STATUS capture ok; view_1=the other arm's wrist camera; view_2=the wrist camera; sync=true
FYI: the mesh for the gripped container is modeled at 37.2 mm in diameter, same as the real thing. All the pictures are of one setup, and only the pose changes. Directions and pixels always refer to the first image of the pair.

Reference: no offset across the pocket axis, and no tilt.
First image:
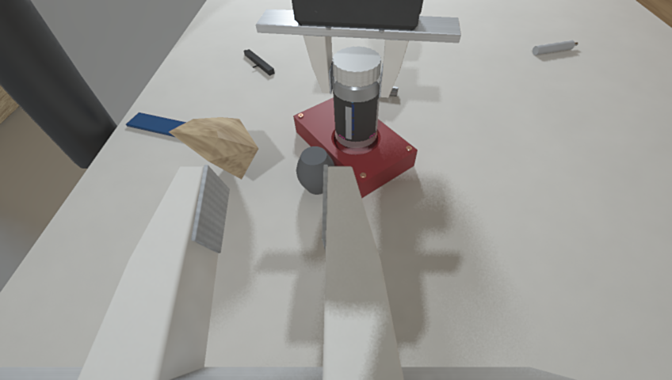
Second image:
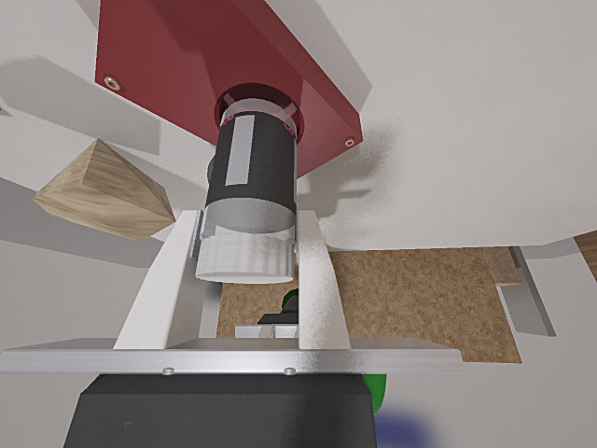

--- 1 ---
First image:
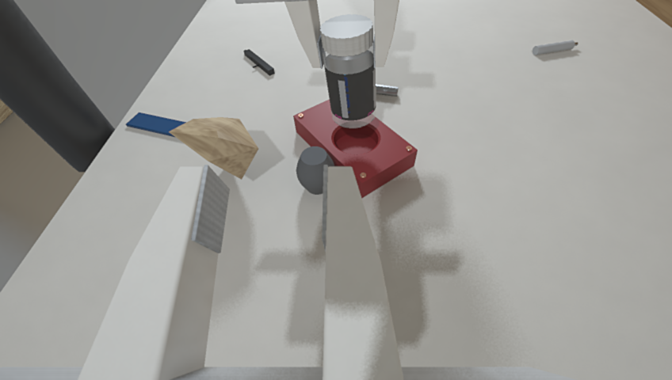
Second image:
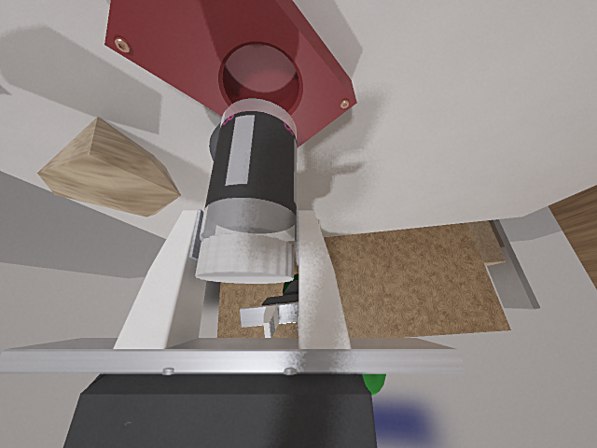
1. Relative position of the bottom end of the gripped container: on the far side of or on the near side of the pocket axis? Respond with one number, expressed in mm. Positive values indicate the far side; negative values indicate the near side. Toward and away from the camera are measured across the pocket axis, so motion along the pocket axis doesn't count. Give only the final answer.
-1.9
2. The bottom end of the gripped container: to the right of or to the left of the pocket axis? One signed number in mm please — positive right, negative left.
-1.7
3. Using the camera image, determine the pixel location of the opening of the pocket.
[355, 136]
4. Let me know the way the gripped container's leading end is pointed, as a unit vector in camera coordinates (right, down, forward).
[0.09, 0.63, 0.77]

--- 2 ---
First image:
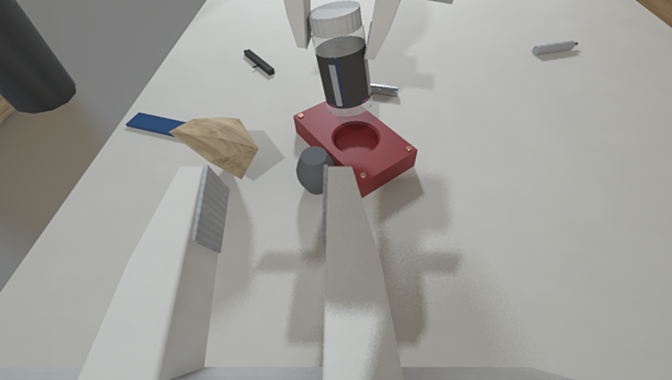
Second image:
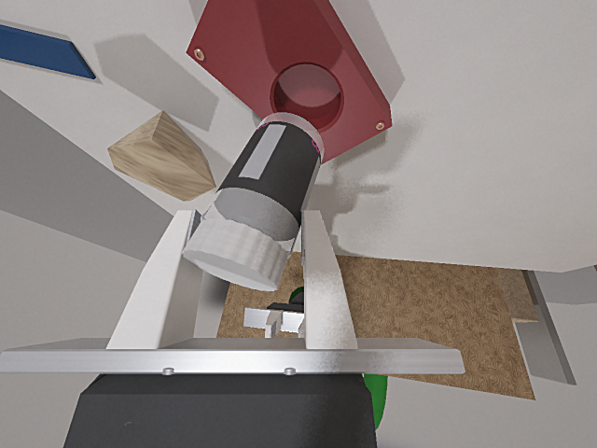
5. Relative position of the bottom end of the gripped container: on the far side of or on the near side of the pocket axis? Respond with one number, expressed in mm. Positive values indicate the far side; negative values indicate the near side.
0.2
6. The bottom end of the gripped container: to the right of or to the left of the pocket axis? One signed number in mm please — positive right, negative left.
-4.9
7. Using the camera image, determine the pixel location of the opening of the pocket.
[355, 136]
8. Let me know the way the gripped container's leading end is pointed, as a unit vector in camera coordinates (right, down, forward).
[0.16, 0.70, 0.69]

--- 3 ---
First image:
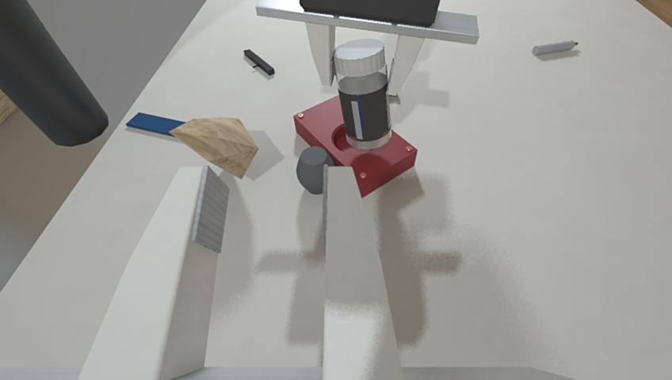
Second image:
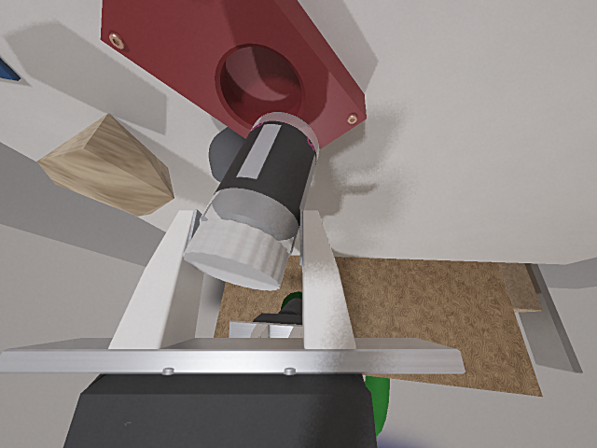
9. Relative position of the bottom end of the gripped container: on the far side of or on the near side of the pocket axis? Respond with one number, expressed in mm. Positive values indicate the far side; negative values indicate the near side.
-16.6
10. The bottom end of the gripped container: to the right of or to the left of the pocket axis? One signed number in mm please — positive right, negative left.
11.5
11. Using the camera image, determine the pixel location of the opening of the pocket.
[355, 136]
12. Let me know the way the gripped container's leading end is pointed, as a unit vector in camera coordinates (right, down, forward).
[0.15, 0.72, 0.68]
